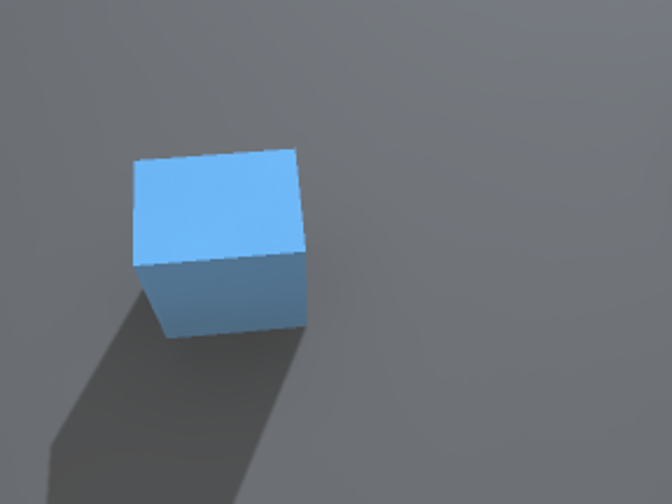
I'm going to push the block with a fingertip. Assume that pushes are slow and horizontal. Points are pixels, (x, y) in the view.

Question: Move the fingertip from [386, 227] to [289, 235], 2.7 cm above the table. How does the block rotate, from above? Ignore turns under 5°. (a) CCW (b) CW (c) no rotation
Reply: c

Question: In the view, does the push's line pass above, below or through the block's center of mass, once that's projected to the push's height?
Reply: Through it

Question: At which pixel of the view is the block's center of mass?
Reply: [227, 249]

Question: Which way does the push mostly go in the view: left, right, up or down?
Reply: left
